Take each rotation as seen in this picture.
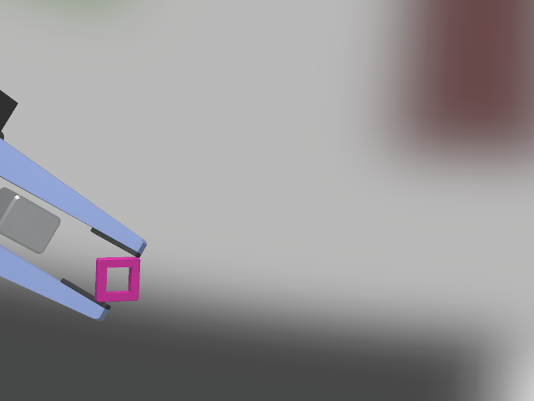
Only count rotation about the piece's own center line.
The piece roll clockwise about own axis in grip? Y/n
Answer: No

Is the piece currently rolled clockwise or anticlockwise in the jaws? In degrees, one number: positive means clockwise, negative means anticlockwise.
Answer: -29
